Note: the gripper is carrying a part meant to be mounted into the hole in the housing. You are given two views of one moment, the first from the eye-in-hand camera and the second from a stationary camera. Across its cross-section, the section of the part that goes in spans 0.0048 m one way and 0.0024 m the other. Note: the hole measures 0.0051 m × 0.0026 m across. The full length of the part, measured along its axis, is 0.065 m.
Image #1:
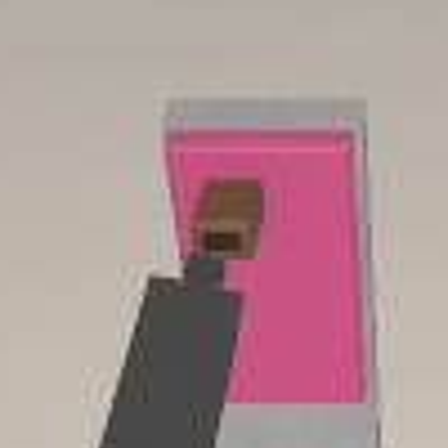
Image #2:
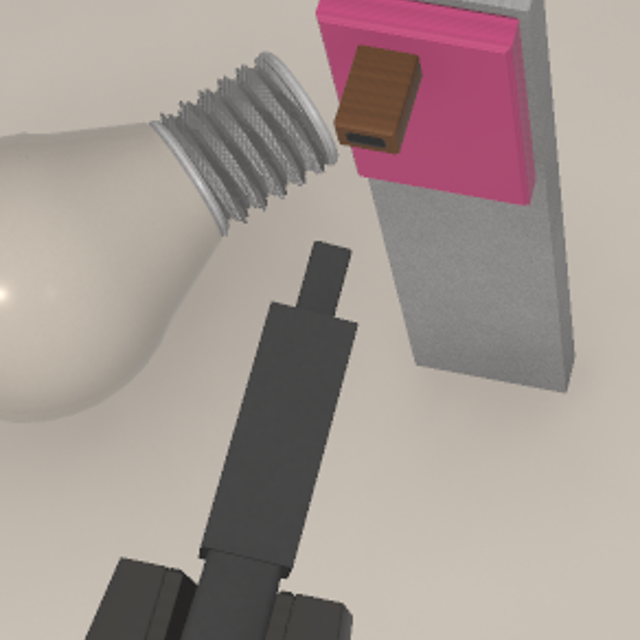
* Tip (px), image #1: [206, 263]
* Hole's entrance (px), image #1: [221, 242]
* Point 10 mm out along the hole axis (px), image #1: [209, 282]
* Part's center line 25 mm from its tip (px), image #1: [169, 410]
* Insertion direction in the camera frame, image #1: [0.05, -0.62, 0.78]
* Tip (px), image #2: [332, 247]
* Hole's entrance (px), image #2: [365, 140]
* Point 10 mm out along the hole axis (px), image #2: [345, 207]
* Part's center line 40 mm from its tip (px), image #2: [242, 570]
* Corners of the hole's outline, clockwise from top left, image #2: [346, 132], [383, 139], [385, 148], [348, 141]
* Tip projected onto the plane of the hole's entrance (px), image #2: [375, 110]
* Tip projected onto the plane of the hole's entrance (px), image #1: [231, 183]
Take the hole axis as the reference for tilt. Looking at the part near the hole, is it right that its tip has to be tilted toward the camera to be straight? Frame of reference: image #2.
No
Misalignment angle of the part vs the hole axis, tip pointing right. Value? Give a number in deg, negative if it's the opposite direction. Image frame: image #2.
-2
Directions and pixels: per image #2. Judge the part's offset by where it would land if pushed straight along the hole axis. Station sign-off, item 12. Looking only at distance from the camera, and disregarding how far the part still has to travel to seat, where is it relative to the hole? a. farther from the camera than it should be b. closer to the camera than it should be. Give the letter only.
b
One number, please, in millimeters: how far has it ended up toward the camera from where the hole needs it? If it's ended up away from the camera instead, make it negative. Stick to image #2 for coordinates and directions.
+9.3 mm
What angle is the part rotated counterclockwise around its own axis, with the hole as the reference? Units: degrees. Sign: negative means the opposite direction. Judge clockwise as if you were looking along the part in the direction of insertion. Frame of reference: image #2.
-14
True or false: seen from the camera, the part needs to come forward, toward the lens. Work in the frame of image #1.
False
